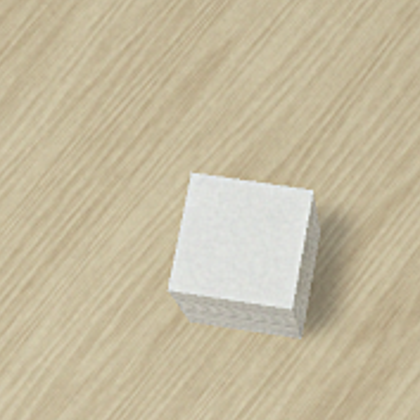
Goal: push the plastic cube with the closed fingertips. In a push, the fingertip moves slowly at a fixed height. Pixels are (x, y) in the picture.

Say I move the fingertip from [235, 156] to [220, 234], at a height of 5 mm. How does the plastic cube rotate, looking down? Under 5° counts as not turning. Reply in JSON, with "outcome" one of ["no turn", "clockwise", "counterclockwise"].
{"outcome": "counterclockwise"}

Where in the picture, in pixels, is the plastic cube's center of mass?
[248, 259]
